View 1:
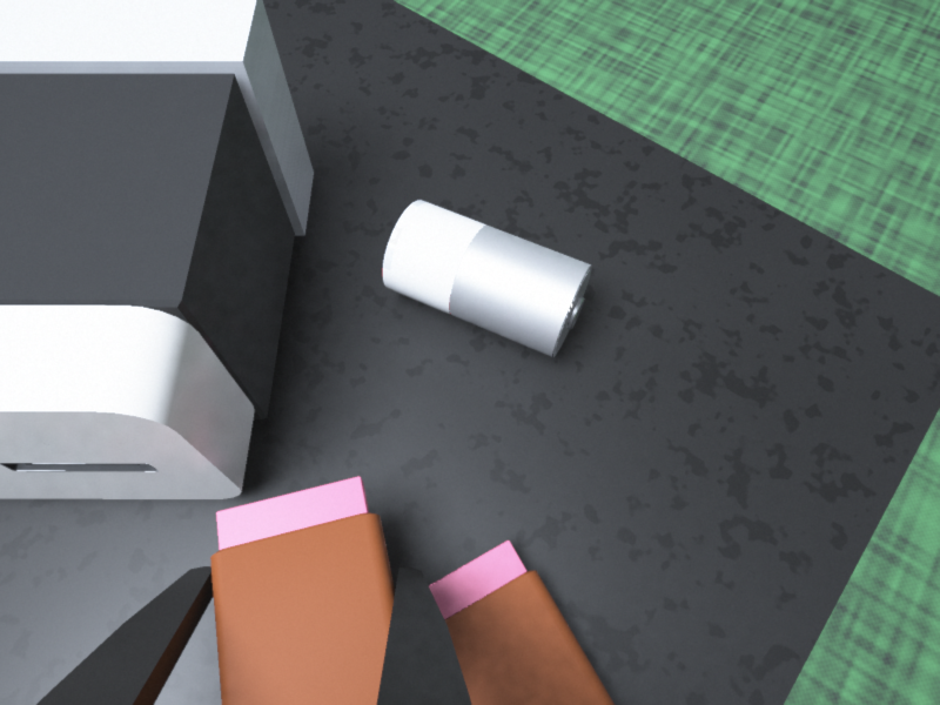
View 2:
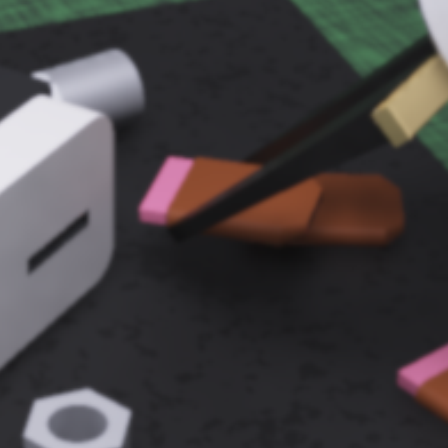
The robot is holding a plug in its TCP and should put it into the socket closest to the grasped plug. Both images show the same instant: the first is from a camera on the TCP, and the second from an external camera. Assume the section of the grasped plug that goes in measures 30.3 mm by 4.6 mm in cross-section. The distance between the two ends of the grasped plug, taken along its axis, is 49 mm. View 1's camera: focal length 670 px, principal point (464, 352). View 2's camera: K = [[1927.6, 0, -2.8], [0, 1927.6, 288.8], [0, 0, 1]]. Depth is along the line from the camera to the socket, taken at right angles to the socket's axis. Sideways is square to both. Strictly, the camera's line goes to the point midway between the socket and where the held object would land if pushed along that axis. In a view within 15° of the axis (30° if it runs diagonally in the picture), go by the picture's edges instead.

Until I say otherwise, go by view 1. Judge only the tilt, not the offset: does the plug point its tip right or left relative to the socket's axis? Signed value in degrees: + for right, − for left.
-13
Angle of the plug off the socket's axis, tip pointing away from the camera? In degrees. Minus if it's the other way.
7
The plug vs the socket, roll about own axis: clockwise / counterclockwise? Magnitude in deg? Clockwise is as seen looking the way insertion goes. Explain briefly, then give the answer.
Across its tip, its midline runs from (219, 514) to (361, 478)
Matched to the socket, that would run from (219, 514) to (361, 478)
So it's rolled about 0°
Answer: 0 deg
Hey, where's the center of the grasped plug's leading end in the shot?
(291, 496)
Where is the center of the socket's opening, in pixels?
(80, 467)
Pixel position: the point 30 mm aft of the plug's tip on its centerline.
(312, 645)
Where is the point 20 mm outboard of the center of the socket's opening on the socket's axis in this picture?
(52, 565)
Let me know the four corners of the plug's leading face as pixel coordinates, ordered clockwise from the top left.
(215, 511), (360, 475), (363, 482), (223, 517)
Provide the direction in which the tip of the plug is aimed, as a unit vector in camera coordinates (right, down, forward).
[-0.25, -0.85, 0.46]
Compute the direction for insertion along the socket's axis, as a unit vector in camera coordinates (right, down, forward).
[0.01, -0.89, 0.46]
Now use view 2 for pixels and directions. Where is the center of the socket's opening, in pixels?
(58, 241)
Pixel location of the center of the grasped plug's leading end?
(154, 188)
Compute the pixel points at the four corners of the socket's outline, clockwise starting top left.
(27, 260), (88, 209), (88, 224), (28, 274)
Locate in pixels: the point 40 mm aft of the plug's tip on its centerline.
(285, 207)
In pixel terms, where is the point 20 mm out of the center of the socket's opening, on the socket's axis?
(117, 262)
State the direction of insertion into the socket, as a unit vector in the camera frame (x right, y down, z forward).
[-0.81, -0.31, 0.49]
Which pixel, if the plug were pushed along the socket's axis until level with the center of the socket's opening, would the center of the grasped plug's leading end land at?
(141, 184)
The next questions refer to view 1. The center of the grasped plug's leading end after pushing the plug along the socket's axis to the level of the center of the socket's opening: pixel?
(294, 474)
